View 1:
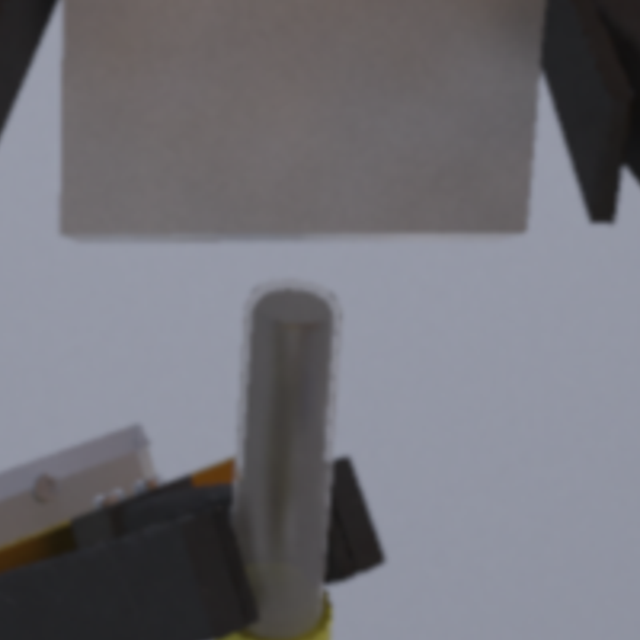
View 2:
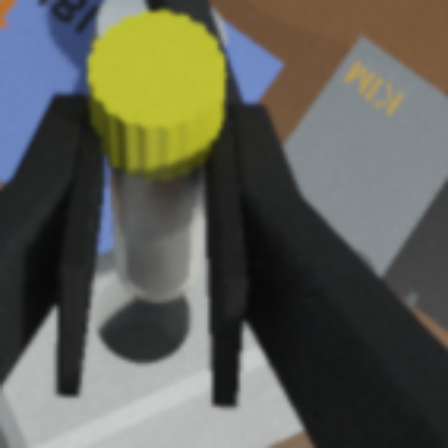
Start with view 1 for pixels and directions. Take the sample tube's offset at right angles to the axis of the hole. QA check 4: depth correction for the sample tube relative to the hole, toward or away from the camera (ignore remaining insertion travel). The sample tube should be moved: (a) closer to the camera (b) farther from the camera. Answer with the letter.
b
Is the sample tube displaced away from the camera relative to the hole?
No
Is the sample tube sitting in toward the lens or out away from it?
in
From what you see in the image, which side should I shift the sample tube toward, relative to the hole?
The left
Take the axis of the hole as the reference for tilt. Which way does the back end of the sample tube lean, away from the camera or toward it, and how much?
Toward the camera, 2 degrees.
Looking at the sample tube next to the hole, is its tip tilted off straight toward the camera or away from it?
Its tip is tilted off away from the camera.
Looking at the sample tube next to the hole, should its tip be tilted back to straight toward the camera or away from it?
Its tip should be tilted back toward the camera.
